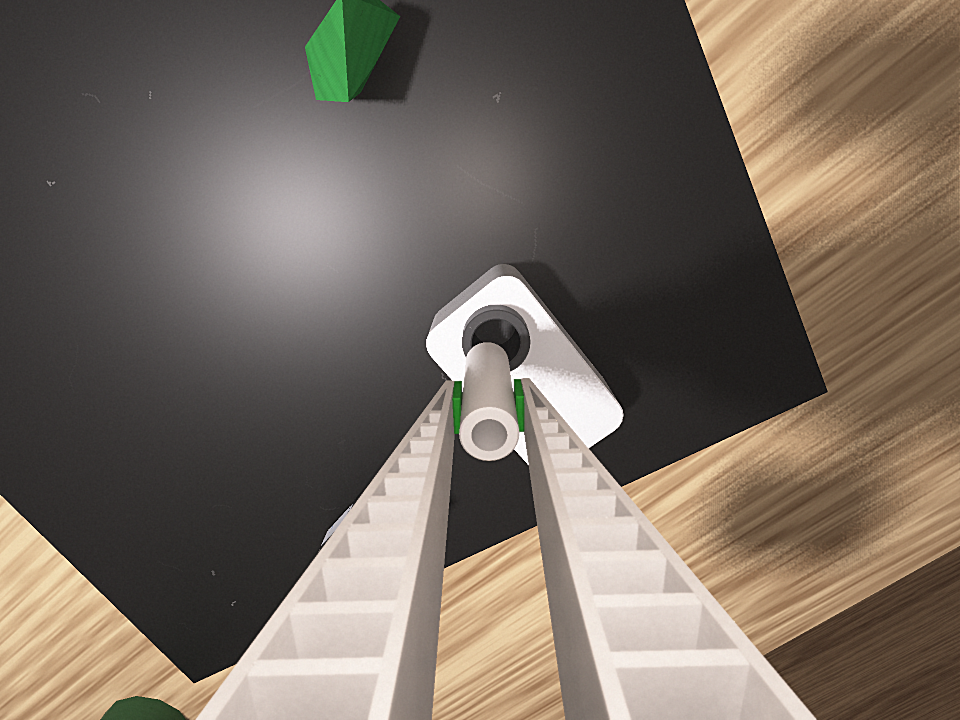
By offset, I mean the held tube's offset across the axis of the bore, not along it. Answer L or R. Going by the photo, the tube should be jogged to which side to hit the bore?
R

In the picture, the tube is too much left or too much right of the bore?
Too much left

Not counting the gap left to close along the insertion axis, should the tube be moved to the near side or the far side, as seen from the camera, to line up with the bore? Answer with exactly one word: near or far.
near

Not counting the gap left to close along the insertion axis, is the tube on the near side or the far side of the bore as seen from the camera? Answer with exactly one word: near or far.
far

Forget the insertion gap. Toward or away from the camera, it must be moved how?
Toward the camera
